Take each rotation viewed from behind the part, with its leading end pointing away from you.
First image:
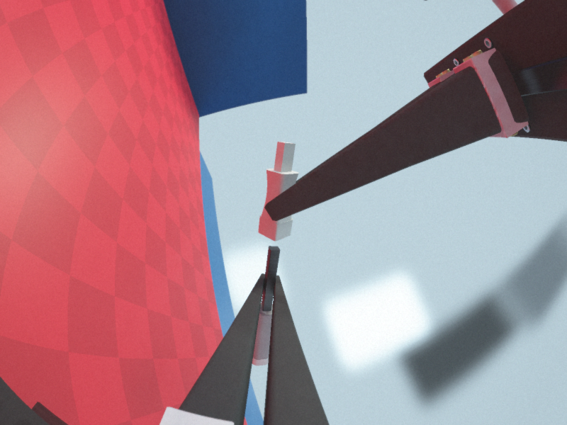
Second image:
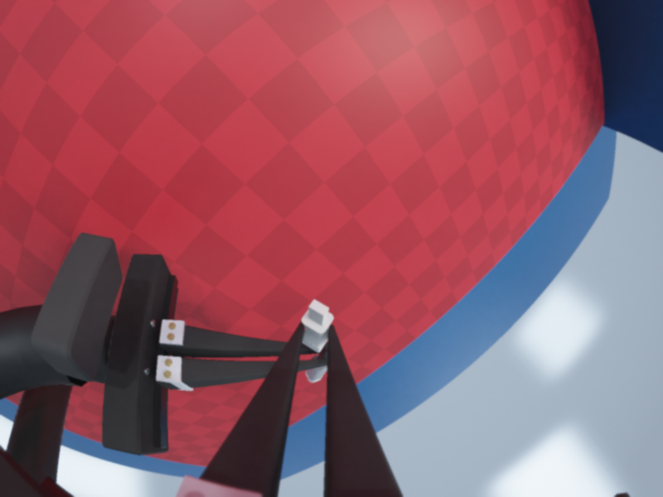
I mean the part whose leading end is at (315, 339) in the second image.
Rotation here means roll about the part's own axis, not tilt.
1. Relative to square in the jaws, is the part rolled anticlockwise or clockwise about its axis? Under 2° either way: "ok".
Clockwise
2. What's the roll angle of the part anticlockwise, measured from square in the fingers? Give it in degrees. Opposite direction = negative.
-27.2
